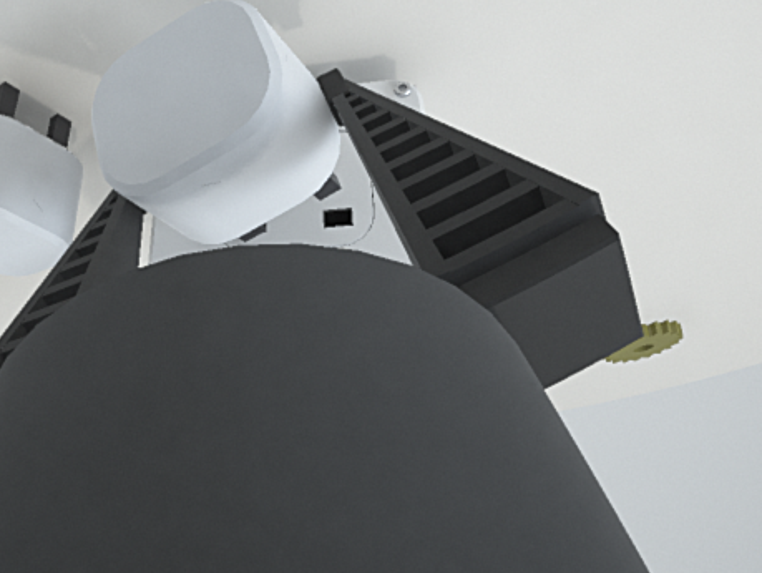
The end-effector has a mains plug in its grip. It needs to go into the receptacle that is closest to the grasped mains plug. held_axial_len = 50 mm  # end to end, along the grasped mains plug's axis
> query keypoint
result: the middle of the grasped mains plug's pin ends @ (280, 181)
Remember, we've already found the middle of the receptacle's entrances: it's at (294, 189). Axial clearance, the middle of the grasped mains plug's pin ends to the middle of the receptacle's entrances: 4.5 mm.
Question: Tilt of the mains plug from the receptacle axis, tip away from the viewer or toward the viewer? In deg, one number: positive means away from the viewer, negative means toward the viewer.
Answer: 1.1
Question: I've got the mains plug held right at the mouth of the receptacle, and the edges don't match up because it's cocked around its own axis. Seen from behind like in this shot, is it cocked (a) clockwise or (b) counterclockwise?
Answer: b
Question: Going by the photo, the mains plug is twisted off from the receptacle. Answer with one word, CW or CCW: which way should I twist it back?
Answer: CW
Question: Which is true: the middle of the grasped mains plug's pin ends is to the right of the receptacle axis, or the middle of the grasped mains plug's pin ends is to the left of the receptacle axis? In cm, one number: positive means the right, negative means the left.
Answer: -0.3
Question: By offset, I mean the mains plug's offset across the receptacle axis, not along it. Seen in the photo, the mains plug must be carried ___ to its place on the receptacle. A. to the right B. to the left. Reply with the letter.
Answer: A
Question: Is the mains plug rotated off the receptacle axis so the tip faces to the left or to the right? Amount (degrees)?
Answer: 19.3° right
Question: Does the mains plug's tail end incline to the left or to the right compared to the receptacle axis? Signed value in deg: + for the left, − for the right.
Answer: 19.3
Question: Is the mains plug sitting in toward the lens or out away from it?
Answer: out
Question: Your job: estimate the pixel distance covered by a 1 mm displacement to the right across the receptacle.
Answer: 3.8
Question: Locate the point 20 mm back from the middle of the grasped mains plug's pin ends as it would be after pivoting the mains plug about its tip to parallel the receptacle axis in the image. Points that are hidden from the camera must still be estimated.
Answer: (268, 138)
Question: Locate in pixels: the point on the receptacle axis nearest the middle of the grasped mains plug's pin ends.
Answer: (292, 180)
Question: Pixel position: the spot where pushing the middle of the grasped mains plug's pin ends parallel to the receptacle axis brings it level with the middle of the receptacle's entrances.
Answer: (282, 189)
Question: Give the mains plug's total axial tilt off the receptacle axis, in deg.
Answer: 19.3
